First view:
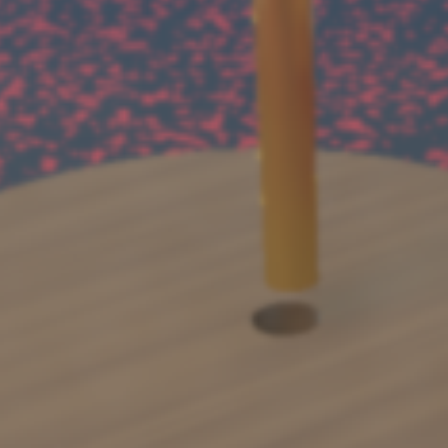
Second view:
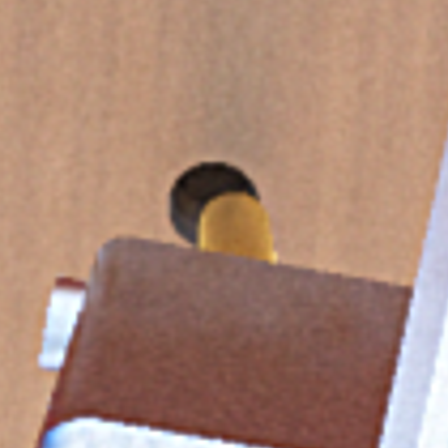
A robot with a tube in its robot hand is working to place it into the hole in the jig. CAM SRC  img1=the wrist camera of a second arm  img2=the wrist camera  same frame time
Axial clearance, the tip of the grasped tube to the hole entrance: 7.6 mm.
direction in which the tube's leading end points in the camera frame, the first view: [0.03, 0.77, 0.63]
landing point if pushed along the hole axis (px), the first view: [294, 325]
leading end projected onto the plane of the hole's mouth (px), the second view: [234, 209]
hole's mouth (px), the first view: [286, 318]
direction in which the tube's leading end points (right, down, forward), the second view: [-0.02, -0.19, 0.98]
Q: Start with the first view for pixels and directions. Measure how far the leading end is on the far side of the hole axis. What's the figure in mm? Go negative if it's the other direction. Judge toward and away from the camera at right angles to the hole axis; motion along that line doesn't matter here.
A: -2
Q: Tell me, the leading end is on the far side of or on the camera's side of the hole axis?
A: camera's side
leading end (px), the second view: [234, 228]
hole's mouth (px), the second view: [213, 206]
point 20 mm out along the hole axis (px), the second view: [211, 257]
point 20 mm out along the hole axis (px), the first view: [279, 194]
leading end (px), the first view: [291, 279]
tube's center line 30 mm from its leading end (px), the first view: [285, 79]
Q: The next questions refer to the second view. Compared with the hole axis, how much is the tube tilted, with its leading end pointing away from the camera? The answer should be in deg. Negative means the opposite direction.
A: +1
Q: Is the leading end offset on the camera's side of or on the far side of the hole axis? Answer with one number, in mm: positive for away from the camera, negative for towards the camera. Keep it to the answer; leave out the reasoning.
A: 0
